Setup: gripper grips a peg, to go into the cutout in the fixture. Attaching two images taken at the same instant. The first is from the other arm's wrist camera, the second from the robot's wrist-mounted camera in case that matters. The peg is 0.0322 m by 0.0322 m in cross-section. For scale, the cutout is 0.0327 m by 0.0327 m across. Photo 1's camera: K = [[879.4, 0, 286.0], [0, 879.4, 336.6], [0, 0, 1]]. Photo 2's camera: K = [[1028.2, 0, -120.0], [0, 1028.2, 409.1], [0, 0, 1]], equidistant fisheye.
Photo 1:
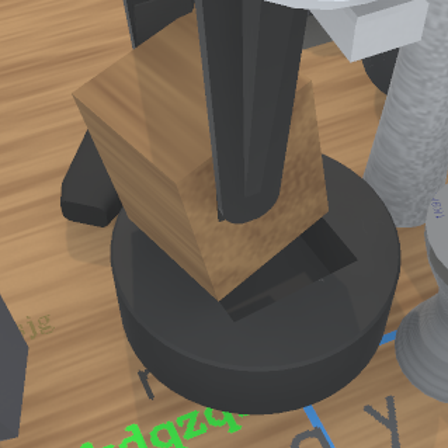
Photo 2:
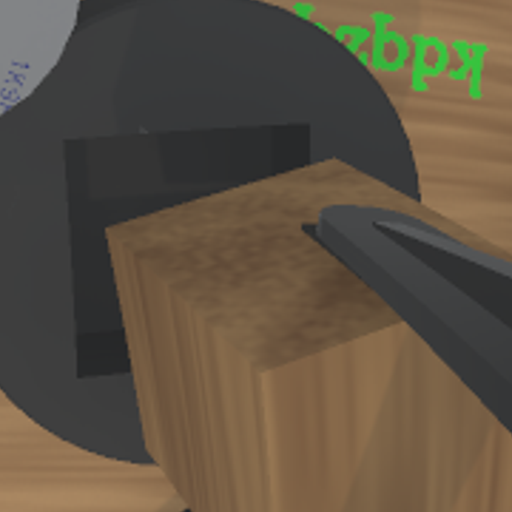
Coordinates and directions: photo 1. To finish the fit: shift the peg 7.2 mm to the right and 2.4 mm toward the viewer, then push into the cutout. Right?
No. Tilt the peg's tail end 10° to the right and 2° away from the viewer, pivoting on its leading end. Twist it 9° clockwise, as seen from its tail end. Then make that move, and slide it straight in.
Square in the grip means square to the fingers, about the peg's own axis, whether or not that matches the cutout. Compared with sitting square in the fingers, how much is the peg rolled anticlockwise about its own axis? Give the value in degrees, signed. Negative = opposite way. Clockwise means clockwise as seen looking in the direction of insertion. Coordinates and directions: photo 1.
+15
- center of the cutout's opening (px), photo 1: (258, 239)
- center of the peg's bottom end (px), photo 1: (227, 214)
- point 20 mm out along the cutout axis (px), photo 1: (260, 180)
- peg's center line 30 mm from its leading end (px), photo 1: (199, 120)
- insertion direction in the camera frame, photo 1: [-0.05, 0.53, 0.85]
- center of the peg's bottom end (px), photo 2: (240, 306)
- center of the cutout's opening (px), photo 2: (193, 252)
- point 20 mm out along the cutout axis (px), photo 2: (238, 306)
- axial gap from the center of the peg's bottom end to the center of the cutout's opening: 5.8 mm
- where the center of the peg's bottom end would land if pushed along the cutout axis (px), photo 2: (228, 291)
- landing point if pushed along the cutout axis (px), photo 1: (227, 230)
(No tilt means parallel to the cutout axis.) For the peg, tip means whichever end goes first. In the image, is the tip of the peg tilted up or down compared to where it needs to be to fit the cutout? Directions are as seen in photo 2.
up
